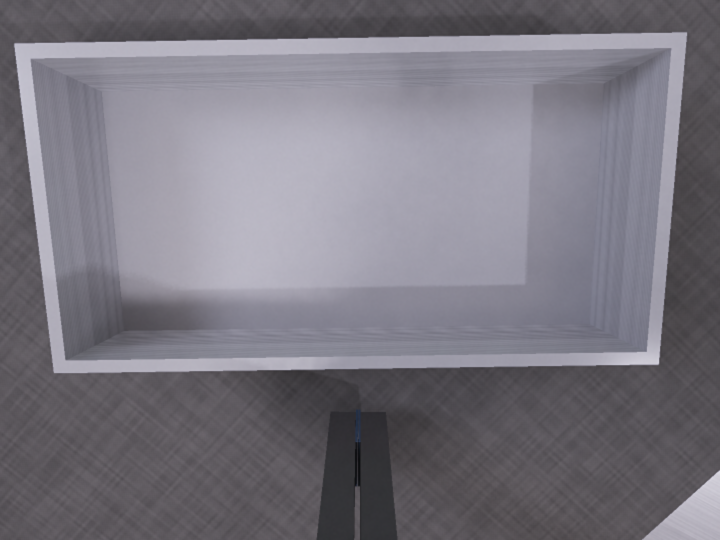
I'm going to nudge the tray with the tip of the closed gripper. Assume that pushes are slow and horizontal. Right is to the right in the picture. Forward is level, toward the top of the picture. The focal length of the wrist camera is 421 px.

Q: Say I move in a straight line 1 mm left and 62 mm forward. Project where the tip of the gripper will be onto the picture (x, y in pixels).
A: (354, 271)

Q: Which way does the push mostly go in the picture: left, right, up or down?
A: up

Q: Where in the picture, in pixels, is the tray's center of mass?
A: (354, 212)

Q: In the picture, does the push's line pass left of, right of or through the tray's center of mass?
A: Through it

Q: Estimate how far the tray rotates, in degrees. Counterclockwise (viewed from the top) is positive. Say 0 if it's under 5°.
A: 0

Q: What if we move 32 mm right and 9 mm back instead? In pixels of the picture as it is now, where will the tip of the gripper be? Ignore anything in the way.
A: (439, 451)

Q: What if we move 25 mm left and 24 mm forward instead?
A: (292, 371)
